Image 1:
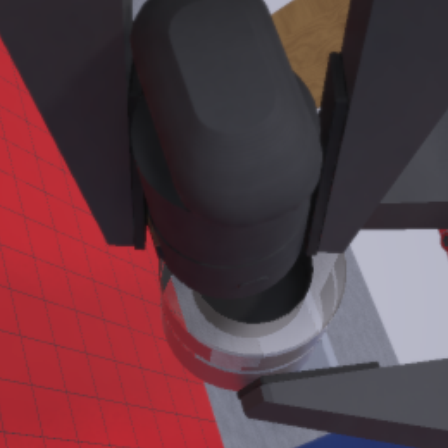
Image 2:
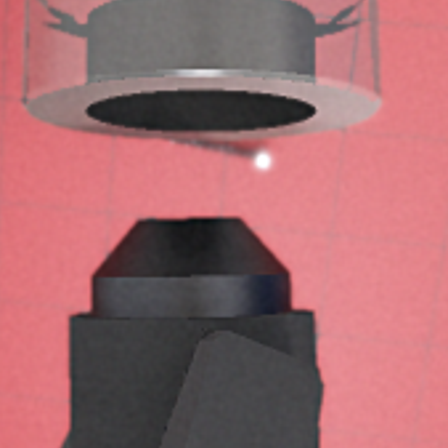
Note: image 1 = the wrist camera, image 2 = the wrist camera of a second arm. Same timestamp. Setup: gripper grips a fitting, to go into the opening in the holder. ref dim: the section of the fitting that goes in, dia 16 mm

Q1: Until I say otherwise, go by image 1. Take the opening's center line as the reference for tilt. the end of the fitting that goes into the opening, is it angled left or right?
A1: right
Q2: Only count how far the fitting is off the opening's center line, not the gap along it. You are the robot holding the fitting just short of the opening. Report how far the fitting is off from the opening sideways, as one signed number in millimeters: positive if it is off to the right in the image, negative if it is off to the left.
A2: -3.7 mm
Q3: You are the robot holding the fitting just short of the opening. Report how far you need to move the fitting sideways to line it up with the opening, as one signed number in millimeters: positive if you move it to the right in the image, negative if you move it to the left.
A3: +3.7 mm
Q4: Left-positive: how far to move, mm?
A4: -3.7 mm
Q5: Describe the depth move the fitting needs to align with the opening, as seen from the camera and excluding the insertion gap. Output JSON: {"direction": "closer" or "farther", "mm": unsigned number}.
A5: {"direction": "farther", "mm": 0.9}
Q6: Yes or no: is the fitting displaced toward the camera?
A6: Yes
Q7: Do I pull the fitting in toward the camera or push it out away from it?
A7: Push it out away from the camera, 0.9 mm.
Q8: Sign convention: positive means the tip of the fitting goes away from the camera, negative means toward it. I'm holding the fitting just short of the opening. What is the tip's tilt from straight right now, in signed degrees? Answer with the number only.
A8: 3
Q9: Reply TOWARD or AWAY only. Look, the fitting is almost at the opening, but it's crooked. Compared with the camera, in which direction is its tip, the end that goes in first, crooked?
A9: AWAY
